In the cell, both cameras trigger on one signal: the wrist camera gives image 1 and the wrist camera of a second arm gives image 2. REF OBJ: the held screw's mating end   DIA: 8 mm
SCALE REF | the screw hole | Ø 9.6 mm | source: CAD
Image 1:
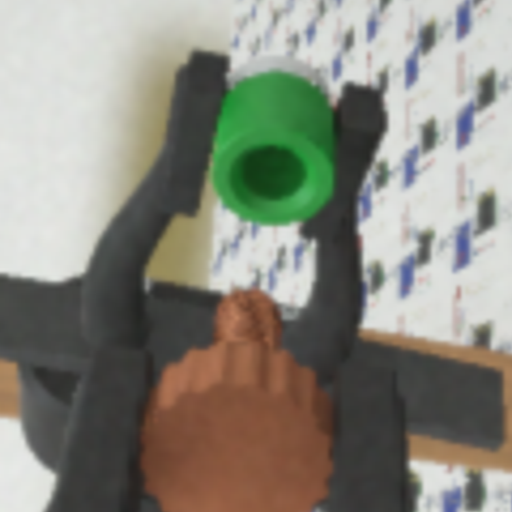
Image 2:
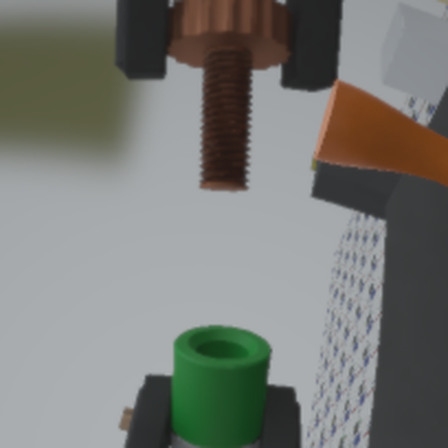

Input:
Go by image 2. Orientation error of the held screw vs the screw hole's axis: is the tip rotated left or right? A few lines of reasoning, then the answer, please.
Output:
Tip at (223, 189)
30 mm back along its center line: (229, 18)
If it were straight, that would be at (235, 4)
The difference has a component of 6.1 px left
At about 6.74 px/mm, that's 6.1 / 6.74 = 0.9 mm
Its rear end leans asin(0.9 / 30) = 2° that way, so its tip points right
Answer: Right
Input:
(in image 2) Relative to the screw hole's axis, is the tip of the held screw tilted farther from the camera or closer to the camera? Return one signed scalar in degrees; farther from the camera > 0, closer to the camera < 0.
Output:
-13
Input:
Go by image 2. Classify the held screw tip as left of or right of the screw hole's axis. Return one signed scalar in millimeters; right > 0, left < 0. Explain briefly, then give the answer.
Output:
Tip at (223, 189), screw hole at (223, 343)
Gap along the axis ≈ 27.8 mm
Pushed straight in, it lands at (213, 347)
Its miss has a component of 9.3 px left
Scale that way ≈ 5.66 px/mm
Offset = 9.3 / 5.66 = 1.6 mm
Answer: -1.6
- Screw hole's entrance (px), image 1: (273, 179)
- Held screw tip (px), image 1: (249, 314)
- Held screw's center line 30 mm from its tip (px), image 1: (236, 459)
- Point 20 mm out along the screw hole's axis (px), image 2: (231, 234)
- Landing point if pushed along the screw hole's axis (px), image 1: (259, 188)
